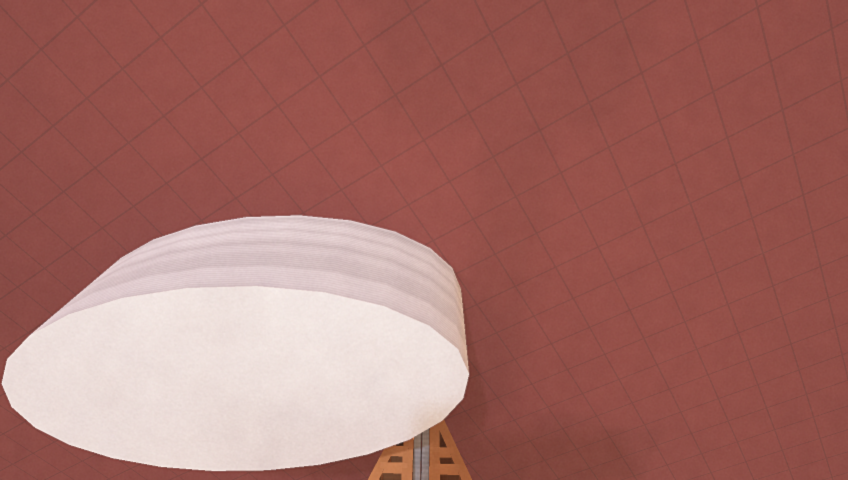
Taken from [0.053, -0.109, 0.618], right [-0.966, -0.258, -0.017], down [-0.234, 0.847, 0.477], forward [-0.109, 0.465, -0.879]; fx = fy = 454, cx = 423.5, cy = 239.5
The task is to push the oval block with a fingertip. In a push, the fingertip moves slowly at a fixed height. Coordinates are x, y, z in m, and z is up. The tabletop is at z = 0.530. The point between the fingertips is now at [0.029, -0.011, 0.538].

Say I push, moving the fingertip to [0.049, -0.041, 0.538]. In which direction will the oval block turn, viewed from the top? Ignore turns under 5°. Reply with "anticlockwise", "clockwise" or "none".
anticlockwise
